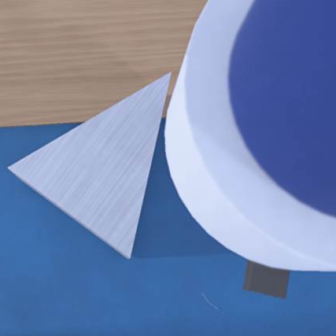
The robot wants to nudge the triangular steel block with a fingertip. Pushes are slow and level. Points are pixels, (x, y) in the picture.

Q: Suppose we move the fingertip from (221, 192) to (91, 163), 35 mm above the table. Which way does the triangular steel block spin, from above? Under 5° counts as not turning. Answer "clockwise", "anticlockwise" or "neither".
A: neither
